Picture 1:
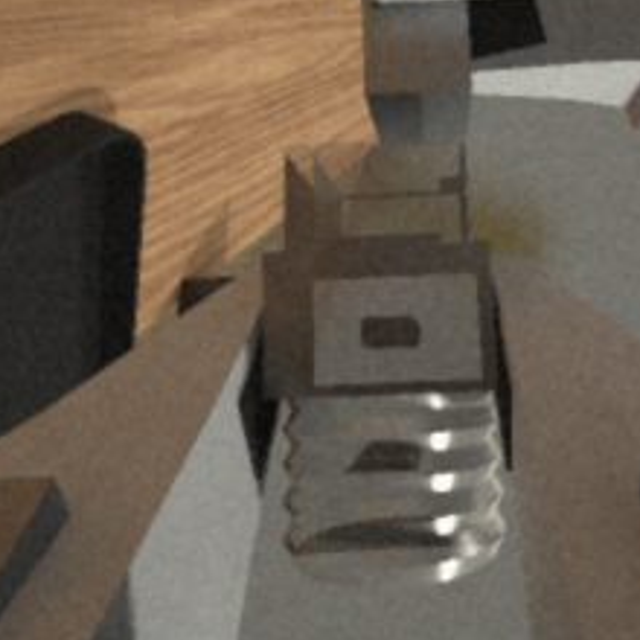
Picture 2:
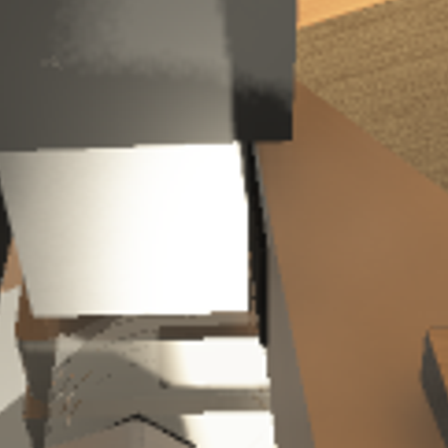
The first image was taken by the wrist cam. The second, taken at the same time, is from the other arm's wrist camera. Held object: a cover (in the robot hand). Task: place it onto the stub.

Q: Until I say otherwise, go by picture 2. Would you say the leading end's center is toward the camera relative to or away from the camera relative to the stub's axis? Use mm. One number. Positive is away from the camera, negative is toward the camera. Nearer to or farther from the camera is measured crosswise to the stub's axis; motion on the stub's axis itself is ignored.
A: +5.3
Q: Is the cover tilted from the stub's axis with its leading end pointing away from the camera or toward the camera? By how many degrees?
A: Toward, 0.3 degrees
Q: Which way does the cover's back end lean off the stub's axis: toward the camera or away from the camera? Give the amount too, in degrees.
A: Away, 0.3 degrees
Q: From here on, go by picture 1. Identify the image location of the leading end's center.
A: (383, 173)
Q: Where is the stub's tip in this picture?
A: (420, 121)
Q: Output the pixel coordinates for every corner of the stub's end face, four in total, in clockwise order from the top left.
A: (364, 94), (472, 87), (466, 142), (380, 147)
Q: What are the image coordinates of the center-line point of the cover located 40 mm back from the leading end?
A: (393, 495)
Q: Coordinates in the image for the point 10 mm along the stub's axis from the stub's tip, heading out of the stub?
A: (424, 193)
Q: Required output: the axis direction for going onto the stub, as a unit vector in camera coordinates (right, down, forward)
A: [-0.04, -0.98, 0.22]
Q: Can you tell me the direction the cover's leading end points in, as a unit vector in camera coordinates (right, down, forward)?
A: [-0.04, -0.98, 0.21]
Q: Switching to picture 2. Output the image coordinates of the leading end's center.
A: (148, 258)
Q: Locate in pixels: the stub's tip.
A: (140, 260)
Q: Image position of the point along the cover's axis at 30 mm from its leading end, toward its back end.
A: (162, 393)
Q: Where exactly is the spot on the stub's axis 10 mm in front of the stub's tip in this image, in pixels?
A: (146, 315)
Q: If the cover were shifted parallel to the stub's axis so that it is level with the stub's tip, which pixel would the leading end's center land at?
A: (144, 221)
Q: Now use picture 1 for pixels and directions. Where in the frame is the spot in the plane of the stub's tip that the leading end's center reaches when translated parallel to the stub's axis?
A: (381, 124)
